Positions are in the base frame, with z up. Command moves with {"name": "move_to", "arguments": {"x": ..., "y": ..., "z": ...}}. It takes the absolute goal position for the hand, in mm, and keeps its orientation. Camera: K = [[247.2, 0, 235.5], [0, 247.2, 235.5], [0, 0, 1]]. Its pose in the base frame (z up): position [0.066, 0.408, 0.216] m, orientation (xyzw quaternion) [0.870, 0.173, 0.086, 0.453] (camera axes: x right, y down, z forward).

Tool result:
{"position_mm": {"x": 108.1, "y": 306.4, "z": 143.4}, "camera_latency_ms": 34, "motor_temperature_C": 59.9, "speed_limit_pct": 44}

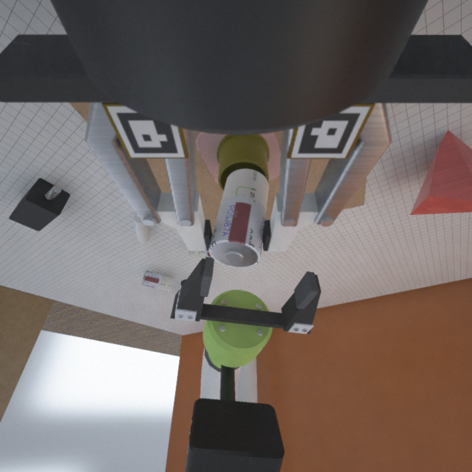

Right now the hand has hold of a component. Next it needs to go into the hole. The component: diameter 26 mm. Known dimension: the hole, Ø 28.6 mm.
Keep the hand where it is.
{"name": "move_to", "arguments": {"x": 108.1, "y": 306.4, "z": 143.4}}
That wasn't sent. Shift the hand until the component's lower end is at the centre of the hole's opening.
{"name": "move_to", "arguments": {"x": 106.0, "y": 305.2, "z": 139.2}}
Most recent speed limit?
44%
